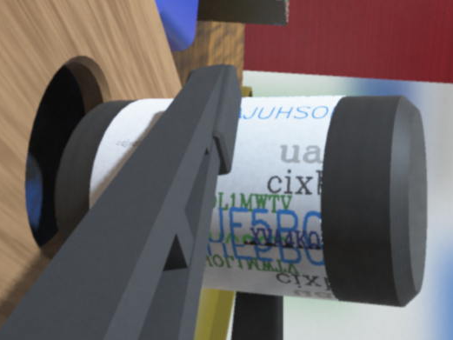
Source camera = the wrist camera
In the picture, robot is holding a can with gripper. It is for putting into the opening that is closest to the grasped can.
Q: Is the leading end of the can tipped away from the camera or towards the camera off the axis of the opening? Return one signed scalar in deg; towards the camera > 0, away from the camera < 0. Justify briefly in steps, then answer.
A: If it were straight, the can would be seen about 70° from end-on
It's seen about 54° from end-on
Its back end leans 70 - 54 = 16° towards the camera, so its leading end points away from the camera
=> -16

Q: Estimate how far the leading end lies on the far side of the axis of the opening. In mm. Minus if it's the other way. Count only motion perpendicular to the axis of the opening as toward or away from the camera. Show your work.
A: Leading end at (107, 186), opening at (77, 155)
Gap along the axis ≈ 5.3 mm
Pushed straight in, it lands at (78, 183)
Its miss has a component of 4.7 px away from the camera
Scale that way ≈ 2.32 px/mm
Offset = 4.7 / 2.32 = 2.0 mm
=> 2.0

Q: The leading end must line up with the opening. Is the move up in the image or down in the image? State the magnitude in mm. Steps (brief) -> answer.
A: Leading end at (107, 186), opening at (77, 155)
Gap along the axis ≈ 5.3 mm
Pushed straight in, it lands at (78, 183)
Its miss has a component of 27.9 px down in the image
Scale that way ≈ 5.74 px/mm
Offset = 27.9 / 5.74 = 4.9 mm
=> 4.9 mm up

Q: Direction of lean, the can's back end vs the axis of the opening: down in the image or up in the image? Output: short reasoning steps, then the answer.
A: Leading end at (107, 186)
50 mm back along its center line: (389, 197)
If it were straight, that would be at (390, 207)
The difference has a component of 11.4 px up in the image
At about 6.32 px/mm, that's 11.4 / 6.32 = 1.8 mm
Its back end leans asin(1.8 / 50) = 2° that way, so its leading end points down in the image
=> Up
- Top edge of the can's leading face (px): (114, 112)
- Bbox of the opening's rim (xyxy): [29, 62, 112, 252]
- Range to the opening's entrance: 10.7 cm
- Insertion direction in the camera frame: [-1.00, -0.06, 0.05]
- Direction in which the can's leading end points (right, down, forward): [-0.95, 0.02, 0.32]
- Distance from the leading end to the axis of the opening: 5.3 mm
